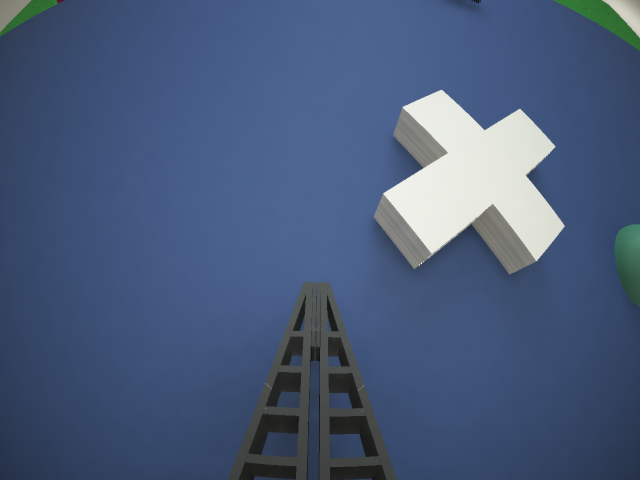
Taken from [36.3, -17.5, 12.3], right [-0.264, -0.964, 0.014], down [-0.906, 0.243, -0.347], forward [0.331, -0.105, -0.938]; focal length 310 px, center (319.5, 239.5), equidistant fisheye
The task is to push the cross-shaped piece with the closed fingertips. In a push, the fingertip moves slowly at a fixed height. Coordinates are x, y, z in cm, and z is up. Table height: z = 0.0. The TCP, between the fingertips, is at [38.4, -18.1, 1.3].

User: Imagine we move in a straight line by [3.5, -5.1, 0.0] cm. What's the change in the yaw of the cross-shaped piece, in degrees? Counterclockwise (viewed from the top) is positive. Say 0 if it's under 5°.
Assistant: -11

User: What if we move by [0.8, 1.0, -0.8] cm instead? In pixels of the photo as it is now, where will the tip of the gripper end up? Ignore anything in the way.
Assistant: [286, 281]

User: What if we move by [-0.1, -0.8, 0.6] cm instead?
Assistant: [339, 283]
